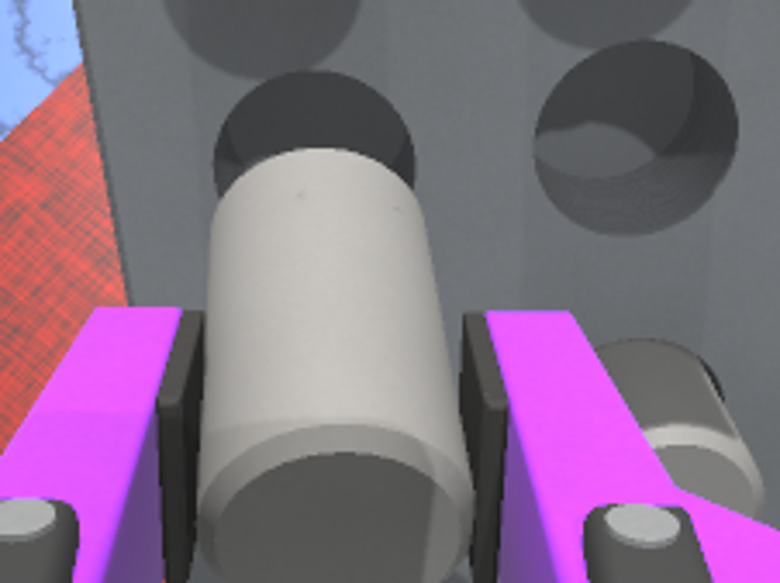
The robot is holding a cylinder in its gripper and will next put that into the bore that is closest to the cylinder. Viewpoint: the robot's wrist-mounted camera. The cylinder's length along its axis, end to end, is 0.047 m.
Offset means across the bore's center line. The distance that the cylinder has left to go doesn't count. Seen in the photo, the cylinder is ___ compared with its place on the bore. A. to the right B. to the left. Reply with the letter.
A
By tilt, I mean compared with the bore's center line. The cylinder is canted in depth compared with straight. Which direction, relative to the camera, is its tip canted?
Toward the camera
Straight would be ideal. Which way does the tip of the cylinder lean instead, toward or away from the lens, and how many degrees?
Toward the lens, 12°
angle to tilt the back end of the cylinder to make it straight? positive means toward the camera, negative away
+12°
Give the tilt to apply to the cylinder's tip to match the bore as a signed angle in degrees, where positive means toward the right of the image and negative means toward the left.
+3°
